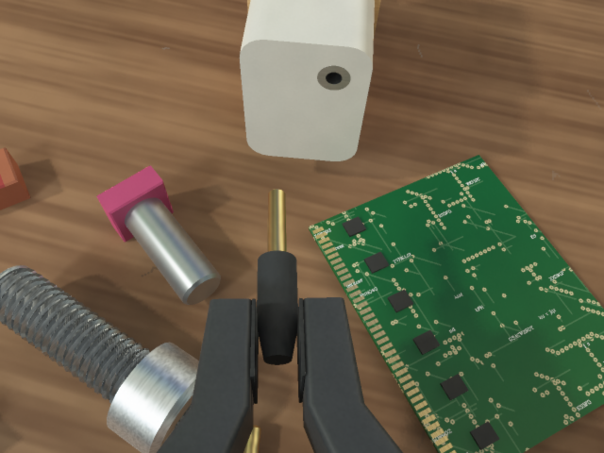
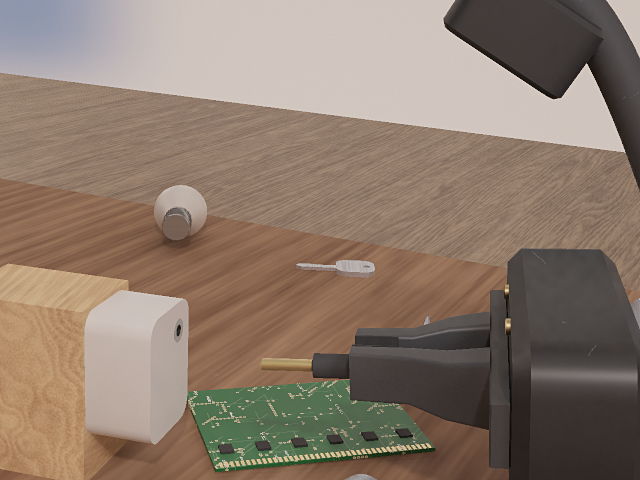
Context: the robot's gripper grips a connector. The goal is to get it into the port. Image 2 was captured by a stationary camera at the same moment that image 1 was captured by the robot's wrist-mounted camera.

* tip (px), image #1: [276, 192]
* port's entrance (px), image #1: [333, 78]
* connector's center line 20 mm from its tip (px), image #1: [277, 269]
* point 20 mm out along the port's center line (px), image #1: [329, 140]
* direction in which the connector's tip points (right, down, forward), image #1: [-0.03, -0.83, 0.56]
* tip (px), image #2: [260, 363]
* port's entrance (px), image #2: [178, 330]
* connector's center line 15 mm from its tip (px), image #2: [305, 365]
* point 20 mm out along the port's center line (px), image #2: [232, 338]
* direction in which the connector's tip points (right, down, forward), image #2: [-0.99, -0.01, 0.15]
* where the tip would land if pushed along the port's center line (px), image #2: [166, 349]
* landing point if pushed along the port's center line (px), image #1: [291, 82]

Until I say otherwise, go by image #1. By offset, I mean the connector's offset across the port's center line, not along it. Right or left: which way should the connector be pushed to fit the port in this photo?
It should be pushed to the right.

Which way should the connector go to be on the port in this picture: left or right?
right

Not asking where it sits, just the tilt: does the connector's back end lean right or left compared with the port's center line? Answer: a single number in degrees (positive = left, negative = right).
-6.5

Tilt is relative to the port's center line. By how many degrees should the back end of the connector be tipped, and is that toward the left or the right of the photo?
6.5°, toward the left.

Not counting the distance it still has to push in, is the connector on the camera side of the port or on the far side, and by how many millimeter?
On the far side, 3 mm.

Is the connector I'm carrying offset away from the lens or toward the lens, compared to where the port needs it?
It's offset away from the lens.

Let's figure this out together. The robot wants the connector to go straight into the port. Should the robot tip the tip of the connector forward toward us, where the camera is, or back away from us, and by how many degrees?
Forward toward us, 4.8 degrees.

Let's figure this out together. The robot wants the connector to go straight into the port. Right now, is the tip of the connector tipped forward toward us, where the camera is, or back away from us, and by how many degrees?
Back away from us, 4.8 degrees.

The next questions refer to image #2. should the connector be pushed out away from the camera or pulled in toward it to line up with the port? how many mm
pushed out away from the camera, 9 mm

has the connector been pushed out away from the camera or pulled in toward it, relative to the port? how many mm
pulled in toward the camera, 9 mm
